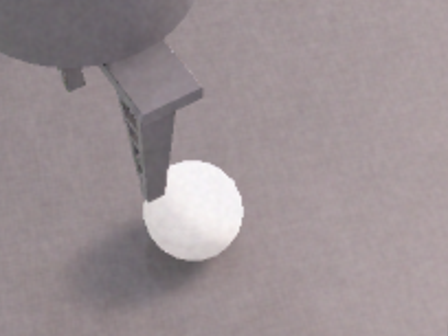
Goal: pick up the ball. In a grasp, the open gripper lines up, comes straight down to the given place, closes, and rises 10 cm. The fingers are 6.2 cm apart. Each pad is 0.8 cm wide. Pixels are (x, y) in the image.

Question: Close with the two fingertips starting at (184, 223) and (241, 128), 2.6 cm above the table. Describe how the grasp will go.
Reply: A finger hits the ball on the way in.
